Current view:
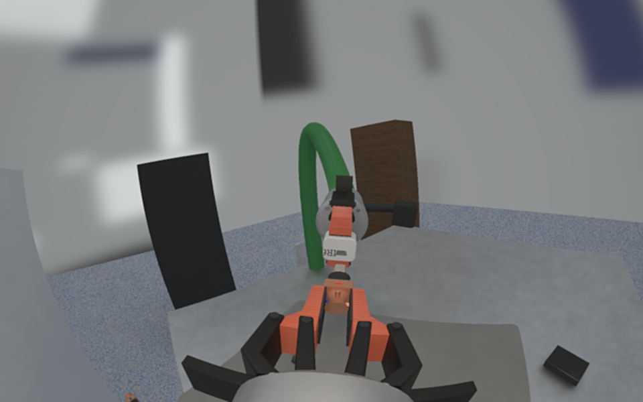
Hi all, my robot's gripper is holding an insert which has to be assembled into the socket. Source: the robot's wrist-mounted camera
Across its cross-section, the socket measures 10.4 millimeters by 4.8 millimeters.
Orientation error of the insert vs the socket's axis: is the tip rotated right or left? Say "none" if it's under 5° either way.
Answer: none
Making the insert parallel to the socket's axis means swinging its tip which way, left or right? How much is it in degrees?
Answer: Left, 0.1°
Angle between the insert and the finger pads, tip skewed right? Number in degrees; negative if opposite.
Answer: 0.1
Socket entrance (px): x=341, y=253
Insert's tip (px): x=340, y=266
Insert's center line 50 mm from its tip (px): x=336, y=305
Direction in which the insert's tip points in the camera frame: [0.11, -0.21, 0.97]
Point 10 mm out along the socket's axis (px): x=340, y=257
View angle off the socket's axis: 24.3°
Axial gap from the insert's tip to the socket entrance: 25.6 mm
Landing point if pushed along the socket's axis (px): x=341, y=253
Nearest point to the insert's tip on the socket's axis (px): x=340, y=266
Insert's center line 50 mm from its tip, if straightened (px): x=336, y=305
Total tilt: 0.2°
